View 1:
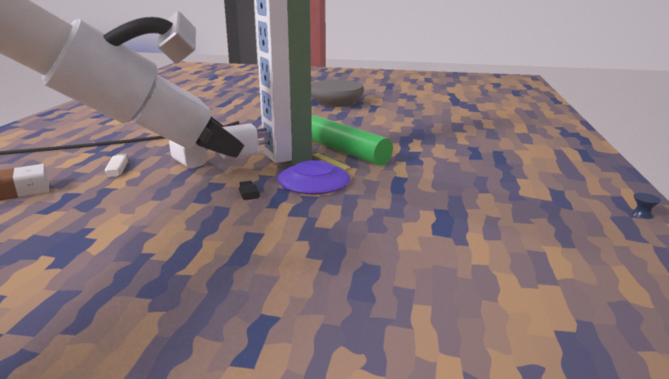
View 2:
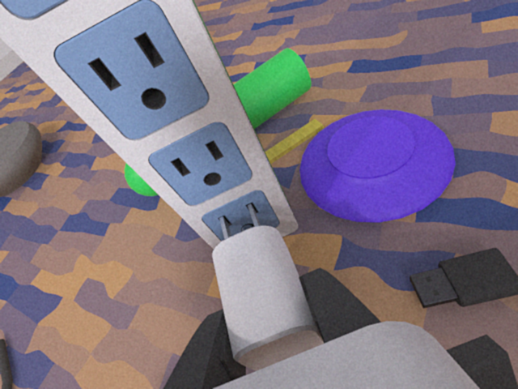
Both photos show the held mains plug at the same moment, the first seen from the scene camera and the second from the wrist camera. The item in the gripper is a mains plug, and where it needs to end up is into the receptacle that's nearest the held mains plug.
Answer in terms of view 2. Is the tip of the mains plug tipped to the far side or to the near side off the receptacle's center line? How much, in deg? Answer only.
0°
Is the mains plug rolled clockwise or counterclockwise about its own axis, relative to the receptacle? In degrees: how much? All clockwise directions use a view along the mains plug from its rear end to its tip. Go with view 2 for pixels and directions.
clockwise, 2°
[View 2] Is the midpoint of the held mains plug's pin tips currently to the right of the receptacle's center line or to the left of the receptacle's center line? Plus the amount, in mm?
left, 0.5 mm
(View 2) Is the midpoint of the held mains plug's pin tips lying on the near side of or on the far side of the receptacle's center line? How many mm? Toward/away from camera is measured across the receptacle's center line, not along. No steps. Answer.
near side, 0.9 mm
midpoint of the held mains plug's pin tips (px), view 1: (268, 136)
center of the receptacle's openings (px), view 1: (268, 137)
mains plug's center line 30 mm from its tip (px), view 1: (242, 140)
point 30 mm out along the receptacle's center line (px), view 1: (242, 141)
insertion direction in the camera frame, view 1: [0.88, -0.19, 0.43]
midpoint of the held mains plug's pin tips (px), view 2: (241, 220)
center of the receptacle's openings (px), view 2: (243, 221)
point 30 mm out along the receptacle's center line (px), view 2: (262, 283)
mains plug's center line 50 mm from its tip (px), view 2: (278, 338)
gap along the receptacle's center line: 0.1 mm
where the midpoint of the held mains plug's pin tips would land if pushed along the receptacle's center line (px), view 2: (241, 220)
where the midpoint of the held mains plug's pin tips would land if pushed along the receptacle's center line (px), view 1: (268, 136)
